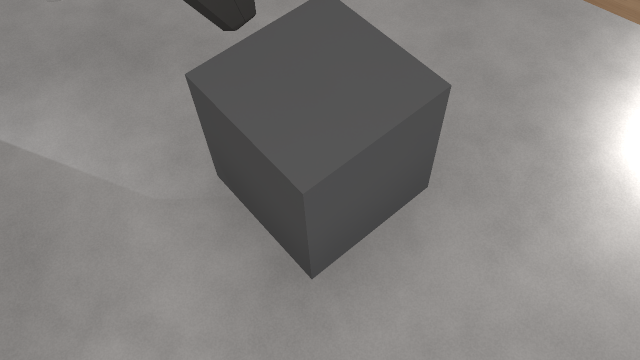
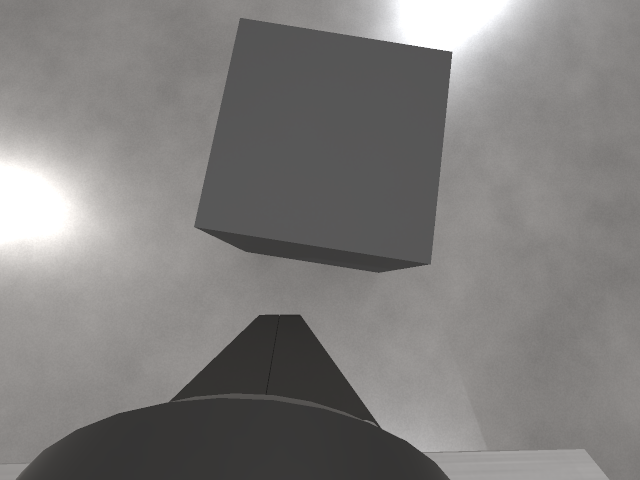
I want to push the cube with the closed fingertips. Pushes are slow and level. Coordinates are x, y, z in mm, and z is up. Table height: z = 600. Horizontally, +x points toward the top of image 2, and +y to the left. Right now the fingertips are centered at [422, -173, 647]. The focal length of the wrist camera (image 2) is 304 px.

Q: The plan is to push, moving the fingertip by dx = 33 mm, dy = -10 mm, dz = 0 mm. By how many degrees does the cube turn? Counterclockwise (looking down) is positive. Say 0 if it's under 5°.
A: 0
